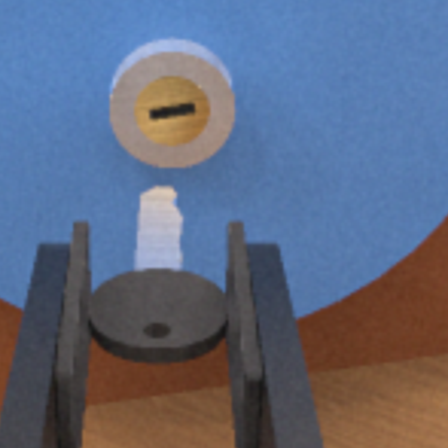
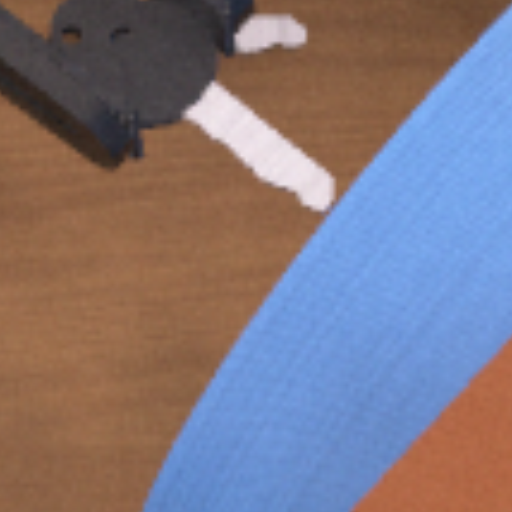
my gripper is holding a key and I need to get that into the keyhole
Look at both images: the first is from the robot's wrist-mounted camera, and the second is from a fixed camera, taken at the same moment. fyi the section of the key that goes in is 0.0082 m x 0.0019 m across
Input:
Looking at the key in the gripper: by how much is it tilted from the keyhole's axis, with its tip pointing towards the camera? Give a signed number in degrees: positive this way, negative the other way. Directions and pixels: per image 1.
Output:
2

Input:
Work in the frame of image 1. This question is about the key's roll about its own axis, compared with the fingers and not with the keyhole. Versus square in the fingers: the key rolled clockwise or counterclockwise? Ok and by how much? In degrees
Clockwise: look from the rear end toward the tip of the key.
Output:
0°

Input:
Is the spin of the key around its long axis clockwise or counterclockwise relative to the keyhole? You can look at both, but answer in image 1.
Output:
Clockwise

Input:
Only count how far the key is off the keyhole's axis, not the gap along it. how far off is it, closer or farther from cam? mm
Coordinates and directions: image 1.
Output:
farther, 11.1 mm

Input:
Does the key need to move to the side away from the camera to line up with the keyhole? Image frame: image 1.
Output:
No

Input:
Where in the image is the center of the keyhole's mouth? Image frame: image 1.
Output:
[172, 111]

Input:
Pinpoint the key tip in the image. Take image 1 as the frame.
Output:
[163, 191]

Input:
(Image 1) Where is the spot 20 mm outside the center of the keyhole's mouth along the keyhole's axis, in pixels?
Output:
[172, 156]

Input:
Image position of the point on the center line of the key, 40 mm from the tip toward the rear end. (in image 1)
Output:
[158, 317]

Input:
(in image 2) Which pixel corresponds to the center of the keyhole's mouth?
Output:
[377, 235]

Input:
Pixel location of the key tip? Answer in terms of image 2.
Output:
[328, 207]

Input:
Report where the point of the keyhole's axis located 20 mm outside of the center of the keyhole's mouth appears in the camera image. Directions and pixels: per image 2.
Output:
[281, 159]

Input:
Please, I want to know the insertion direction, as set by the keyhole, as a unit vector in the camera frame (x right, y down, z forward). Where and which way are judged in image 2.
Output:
[0.74, 0.63, -0.24]

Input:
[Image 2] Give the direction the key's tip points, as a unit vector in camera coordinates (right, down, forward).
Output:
[0.72, 0.64, -0.27]

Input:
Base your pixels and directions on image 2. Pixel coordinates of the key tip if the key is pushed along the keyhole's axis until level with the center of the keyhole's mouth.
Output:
[381, 249]

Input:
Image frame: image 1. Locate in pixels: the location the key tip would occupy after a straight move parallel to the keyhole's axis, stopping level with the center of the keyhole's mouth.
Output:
[164, 164]
